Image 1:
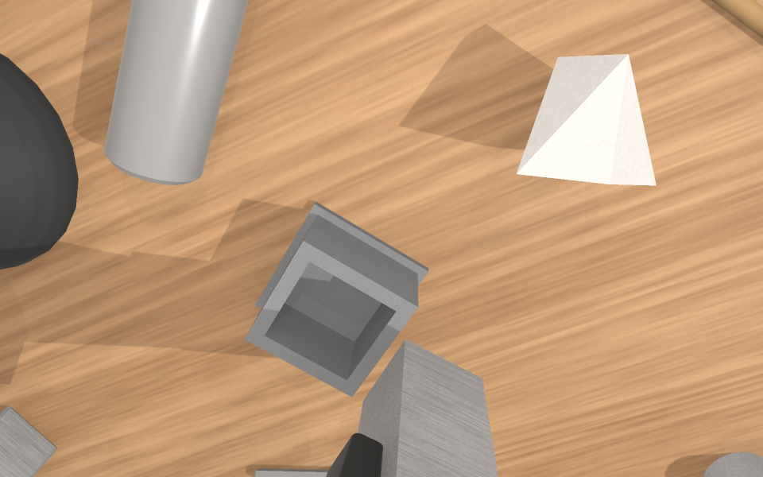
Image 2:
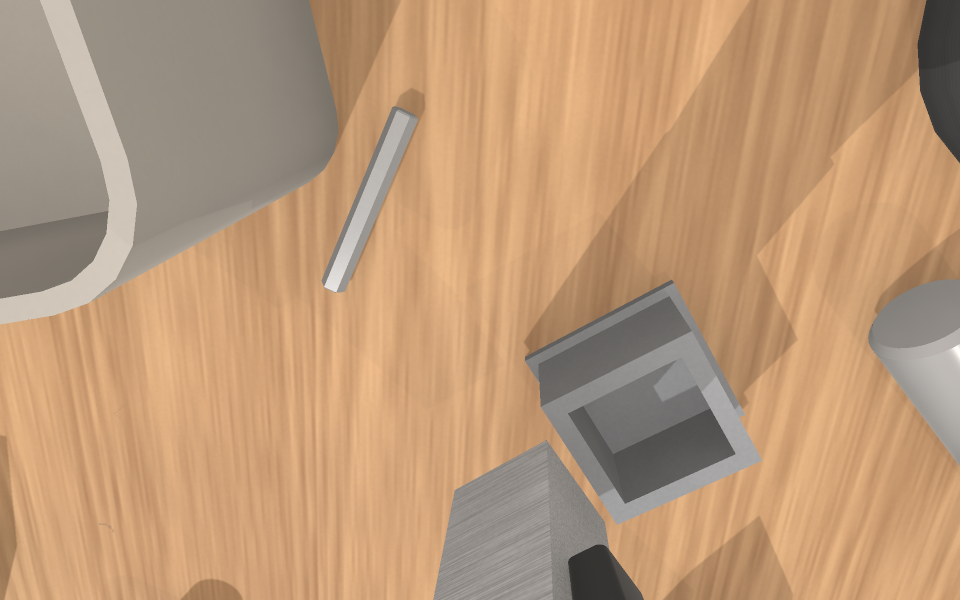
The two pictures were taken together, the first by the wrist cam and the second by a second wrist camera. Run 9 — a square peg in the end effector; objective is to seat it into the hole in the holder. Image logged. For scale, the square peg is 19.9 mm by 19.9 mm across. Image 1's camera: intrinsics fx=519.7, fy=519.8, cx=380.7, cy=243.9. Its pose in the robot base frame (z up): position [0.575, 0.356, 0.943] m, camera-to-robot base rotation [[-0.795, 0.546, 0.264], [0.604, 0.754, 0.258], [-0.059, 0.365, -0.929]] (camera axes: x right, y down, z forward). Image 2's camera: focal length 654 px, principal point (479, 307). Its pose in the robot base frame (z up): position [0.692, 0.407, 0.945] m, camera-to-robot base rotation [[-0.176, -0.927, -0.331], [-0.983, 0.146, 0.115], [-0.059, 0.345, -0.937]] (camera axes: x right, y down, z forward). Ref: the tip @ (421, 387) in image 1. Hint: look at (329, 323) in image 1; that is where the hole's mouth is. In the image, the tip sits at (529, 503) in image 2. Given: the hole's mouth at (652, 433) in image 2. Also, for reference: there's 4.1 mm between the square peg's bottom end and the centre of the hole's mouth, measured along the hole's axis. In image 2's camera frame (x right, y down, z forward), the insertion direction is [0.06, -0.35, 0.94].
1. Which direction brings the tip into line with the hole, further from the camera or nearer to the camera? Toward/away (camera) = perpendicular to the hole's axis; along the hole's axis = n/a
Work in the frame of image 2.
Nearer

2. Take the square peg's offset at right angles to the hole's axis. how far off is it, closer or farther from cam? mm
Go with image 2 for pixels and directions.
farther, 8.3 mm

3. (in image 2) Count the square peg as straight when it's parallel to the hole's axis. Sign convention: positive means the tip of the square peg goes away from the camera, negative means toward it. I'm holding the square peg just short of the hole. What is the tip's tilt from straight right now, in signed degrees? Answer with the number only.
2

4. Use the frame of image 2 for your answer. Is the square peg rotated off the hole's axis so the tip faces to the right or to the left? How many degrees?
1 deg right

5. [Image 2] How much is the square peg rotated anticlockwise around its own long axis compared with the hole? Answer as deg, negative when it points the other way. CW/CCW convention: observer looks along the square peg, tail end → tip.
3

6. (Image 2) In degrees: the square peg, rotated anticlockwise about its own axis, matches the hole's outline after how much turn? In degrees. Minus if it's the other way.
-3

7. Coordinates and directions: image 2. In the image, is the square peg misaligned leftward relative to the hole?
Yes

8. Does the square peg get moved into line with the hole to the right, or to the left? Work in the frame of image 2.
right

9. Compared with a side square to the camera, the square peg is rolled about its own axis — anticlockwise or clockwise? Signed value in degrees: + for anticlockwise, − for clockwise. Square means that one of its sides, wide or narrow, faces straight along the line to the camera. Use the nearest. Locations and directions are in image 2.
33
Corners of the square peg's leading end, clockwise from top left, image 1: (406, 341), (477, 377), (435, 430), (368, 397)
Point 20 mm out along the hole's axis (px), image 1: (313, 375)
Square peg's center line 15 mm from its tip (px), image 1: (421, 434)
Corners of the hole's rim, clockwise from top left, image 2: (567, 413), (681, 357), (735, 454), (625, 503)
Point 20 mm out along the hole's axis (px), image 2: (676, 502)
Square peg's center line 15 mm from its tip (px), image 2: (529, 558)
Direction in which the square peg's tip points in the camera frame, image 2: [0.08, -0.31, 0.95]
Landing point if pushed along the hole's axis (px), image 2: (529, 489)
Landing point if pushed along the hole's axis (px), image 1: (421, 376)

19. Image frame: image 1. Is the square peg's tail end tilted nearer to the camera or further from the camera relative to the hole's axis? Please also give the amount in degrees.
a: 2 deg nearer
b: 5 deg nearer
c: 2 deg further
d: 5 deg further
c
